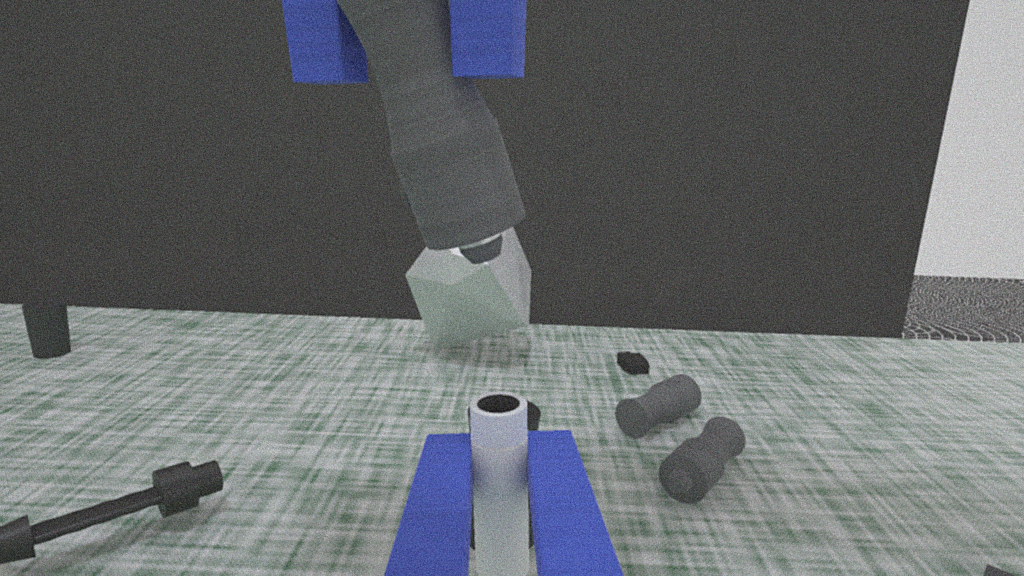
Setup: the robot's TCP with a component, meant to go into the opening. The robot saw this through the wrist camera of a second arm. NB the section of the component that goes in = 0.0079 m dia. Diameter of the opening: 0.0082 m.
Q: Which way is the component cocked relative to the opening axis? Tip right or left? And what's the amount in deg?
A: right, 17 degrees

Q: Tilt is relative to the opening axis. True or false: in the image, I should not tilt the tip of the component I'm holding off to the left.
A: False

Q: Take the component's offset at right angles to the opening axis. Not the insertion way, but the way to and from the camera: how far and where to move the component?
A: 1 mm closer to the camera

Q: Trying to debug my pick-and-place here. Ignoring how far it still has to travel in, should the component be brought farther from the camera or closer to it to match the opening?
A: Closer

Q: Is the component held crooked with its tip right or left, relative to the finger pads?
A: right

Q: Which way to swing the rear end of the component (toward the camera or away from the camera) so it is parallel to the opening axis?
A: away

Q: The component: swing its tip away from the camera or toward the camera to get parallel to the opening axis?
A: toward

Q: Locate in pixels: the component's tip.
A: (485, 257)

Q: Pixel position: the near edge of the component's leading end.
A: (486, 262)

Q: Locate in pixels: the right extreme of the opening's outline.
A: (520, 402)

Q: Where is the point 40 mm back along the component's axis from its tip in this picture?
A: (403, 22)

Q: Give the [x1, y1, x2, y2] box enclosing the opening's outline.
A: [476, 394, 520, 413]

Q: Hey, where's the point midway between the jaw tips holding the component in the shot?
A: (408, 79)

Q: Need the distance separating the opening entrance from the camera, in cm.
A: 11.8 cm

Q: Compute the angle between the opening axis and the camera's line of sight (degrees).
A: 64 degrees

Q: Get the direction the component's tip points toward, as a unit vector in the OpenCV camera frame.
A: [0.30, 0.90, 0.32]

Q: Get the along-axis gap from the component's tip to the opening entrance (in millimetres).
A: 28 mm

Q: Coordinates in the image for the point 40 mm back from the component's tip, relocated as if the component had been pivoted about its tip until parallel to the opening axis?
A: (478, 11)

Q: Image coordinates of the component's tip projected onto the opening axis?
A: (494, 258)

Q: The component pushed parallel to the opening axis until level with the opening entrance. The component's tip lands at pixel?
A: (490, 402)
